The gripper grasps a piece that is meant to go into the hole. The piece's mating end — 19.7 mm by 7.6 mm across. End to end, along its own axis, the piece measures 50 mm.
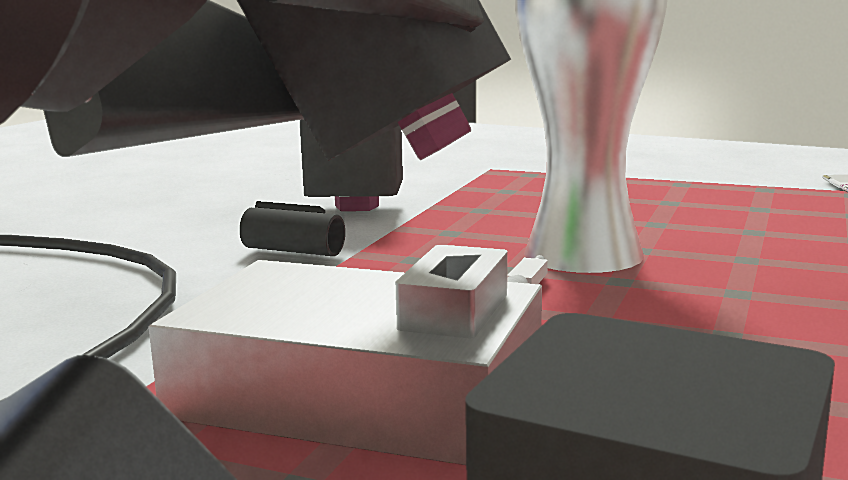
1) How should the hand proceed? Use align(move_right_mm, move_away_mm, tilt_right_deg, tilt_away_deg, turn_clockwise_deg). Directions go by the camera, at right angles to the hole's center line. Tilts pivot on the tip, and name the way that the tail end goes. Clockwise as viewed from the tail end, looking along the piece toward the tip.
align(1.9, -6.2, 28, -10, -6)
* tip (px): (443, 147)
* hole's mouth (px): (453, 265)
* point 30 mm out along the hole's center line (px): (452, 136)
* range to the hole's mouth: 21.5 cm
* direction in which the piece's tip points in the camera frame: [0.49, 0.87, 0.09]

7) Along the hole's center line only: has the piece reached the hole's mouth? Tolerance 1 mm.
no
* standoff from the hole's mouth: 26.5 mm
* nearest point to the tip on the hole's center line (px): (452, 152)
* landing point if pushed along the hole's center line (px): (445, 257)
